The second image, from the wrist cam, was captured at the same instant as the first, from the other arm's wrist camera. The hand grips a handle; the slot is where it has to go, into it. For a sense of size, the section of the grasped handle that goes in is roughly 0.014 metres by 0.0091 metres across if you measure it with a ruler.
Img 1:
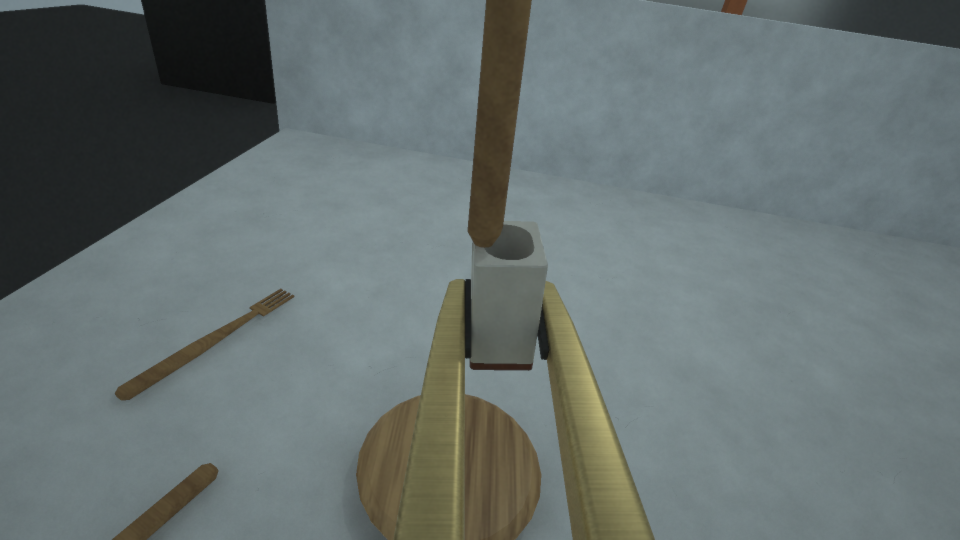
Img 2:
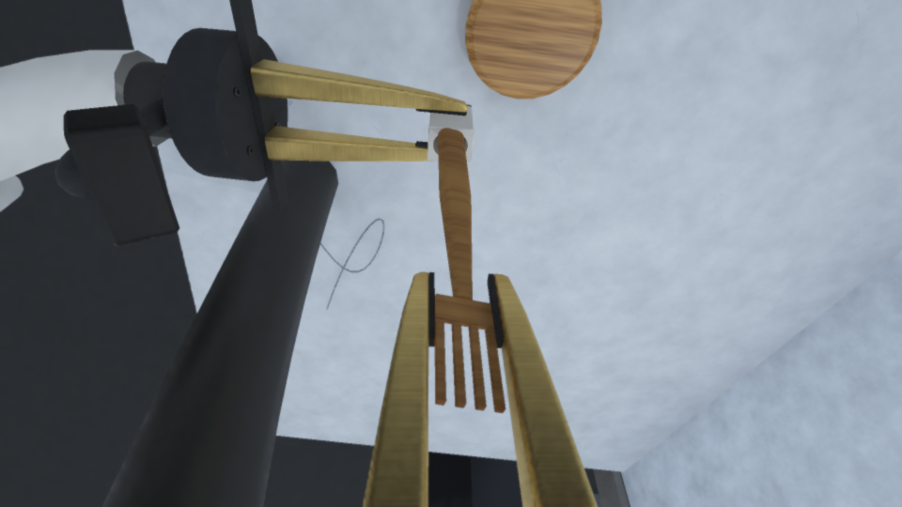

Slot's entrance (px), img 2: (450, 145)
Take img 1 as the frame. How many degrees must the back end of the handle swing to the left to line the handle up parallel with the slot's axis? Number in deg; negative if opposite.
2
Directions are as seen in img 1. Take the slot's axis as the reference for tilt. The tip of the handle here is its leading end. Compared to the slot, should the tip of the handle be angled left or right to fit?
Right.
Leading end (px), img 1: (484, 240)
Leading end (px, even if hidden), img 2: (450, 133)
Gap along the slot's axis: 0.4 mm
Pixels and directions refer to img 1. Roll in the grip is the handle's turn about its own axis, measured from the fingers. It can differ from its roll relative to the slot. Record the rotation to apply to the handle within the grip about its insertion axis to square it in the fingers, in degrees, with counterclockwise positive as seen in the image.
+12°
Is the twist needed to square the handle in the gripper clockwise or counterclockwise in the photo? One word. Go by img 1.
counterclockwise
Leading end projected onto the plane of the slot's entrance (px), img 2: (450, 133)
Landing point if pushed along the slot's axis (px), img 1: (484, 241)
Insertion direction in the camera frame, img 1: [-0.03, 0.82, 0.58]
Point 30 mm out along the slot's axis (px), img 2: (450, 170)
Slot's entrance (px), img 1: (508, 241)
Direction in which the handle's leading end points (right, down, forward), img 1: [-0.08, 0.84, 0.54]
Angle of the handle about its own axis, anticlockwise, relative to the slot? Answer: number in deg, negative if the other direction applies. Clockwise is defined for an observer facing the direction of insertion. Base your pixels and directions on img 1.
-12
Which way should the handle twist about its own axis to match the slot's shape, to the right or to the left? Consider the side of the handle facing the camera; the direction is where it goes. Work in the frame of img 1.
Right
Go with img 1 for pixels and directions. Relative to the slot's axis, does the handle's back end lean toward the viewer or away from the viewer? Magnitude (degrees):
Away, 2°
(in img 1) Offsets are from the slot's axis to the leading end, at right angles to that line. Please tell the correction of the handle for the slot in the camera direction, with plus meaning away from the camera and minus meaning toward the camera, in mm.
+0.9 mm
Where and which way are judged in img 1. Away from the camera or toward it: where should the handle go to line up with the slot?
Away from it
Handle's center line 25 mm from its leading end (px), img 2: (452, 155)
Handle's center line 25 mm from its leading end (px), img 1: (493, 153)
